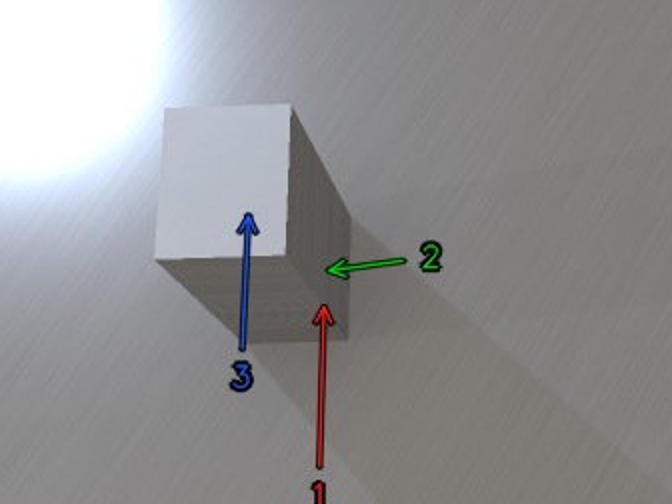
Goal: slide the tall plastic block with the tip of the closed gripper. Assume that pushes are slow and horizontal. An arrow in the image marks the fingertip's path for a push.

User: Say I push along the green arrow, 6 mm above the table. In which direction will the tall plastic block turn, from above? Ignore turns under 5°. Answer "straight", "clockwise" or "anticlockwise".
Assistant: straight
